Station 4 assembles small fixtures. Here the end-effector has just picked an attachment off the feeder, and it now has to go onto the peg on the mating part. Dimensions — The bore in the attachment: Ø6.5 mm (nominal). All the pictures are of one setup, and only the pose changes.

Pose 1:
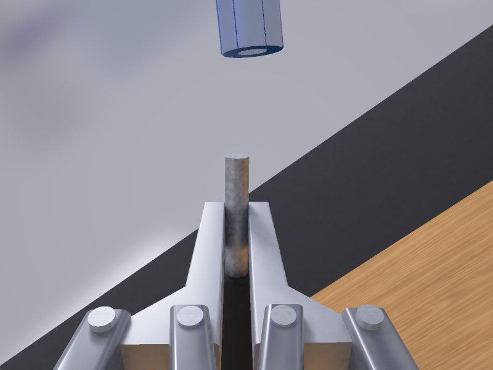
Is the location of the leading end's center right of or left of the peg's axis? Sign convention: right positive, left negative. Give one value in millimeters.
3
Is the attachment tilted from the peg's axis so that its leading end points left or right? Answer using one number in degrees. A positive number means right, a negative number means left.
6.3
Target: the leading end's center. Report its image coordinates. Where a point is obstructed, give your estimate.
(252, 52)
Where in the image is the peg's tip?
(237, 155)

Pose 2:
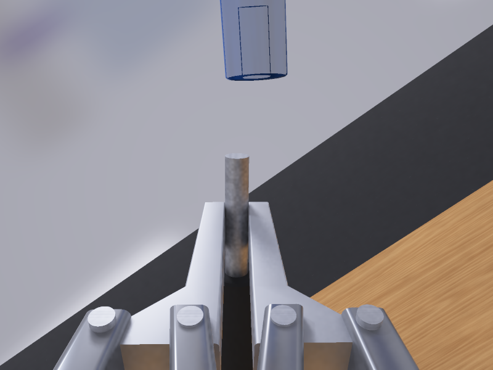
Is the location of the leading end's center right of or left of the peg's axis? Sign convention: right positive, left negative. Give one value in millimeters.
4
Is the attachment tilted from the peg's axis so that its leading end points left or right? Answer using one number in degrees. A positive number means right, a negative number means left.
3.9
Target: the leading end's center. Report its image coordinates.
(256, 76)
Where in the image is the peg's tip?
(237, 155)

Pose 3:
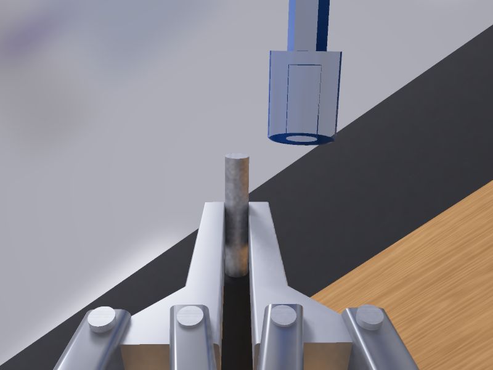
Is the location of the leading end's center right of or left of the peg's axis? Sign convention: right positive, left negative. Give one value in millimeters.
14
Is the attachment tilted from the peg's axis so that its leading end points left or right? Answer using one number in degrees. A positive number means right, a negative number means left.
0.0
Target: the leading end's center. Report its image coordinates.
(301, 138)
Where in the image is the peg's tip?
(237, 155)

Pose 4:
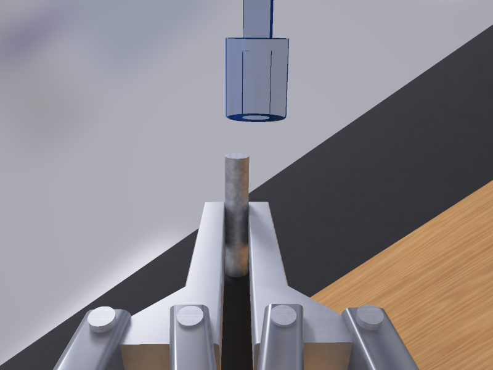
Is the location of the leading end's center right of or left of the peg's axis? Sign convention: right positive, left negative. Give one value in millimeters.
4
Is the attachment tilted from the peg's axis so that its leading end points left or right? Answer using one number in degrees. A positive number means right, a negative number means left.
0.0
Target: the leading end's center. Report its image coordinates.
(255, 117)
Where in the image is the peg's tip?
(237, 155)

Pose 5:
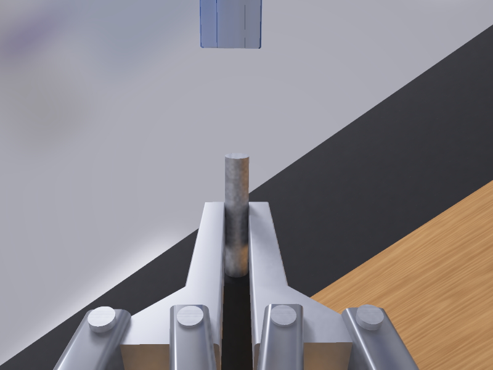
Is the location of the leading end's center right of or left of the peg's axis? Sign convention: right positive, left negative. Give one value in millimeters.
-2
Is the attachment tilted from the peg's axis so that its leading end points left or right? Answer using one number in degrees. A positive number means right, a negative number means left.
0.0
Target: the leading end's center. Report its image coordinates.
(230, 48)
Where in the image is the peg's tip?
(237, 155)

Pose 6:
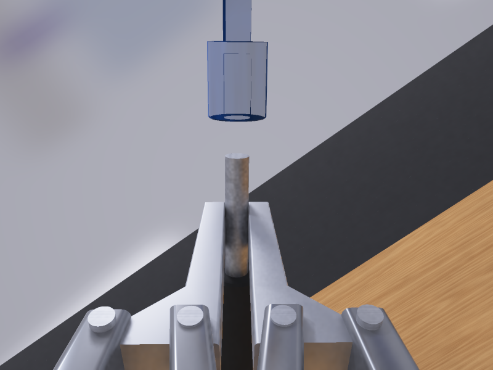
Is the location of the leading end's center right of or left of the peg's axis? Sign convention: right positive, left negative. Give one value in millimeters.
0
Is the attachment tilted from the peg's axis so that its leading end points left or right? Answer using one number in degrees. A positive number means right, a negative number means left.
0.0
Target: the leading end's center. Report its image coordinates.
(237, 117)
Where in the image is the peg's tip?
(237, 155)

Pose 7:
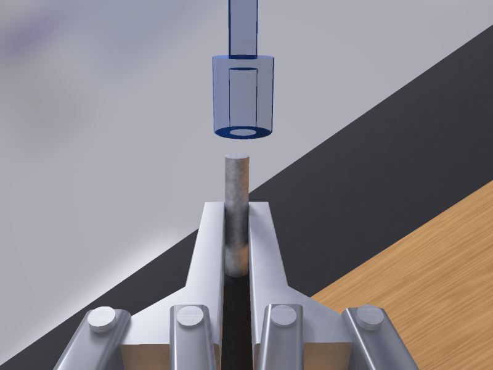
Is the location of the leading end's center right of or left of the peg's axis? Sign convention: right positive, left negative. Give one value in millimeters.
1
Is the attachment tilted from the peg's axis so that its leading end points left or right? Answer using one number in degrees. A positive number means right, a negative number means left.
0.4
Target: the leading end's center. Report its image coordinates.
(243, 132)
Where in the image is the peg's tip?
(237, 155)

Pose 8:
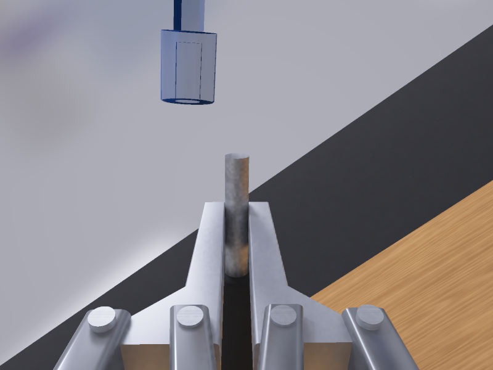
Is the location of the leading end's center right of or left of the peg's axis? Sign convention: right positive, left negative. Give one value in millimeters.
-12
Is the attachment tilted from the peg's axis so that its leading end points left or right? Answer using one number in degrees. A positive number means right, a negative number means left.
-3.0
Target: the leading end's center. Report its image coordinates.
(187, 101)
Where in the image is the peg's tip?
(237, 155)
